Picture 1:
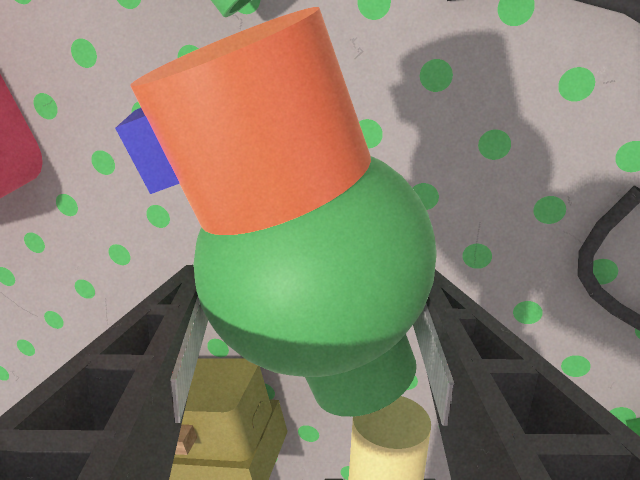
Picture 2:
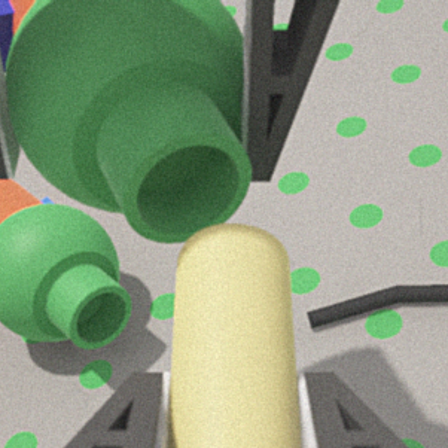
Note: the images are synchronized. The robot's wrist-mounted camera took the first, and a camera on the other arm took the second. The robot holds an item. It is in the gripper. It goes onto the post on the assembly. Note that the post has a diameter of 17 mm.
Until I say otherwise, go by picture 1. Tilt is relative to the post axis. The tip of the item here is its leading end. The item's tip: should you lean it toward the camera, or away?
toward
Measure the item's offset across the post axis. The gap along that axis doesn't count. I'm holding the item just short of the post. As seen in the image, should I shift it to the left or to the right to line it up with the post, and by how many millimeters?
To the right, 6.4 mm
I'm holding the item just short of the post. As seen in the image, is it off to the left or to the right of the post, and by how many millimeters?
To the left, 6.4 mm
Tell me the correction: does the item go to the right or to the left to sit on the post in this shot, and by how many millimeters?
To the right, 6.4 millimeters
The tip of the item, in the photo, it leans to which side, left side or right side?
right
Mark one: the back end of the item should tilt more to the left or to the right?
right
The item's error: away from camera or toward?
Toward the camera.
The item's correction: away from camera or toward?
Away from the camera.
